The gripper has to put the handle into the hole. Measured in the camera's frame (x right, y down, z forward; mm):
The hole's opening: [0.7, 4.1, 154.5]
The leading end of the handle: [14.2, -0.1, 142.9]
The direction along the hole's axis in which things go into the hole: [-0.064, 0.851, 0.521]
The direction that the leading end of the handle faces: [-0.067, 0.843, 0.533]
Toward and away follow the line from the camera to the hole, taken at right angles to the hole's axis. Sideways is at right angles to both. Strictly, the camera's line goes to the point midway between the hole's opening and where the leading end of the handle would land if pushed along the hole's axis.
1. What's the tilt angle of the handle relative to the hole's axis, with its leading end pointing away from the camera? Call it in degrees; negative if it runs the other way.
0.8
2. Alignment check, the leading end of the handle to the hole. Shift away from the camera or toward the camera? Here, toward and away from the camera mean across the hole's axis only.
away
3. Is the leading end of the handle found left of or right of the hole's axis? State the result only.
right
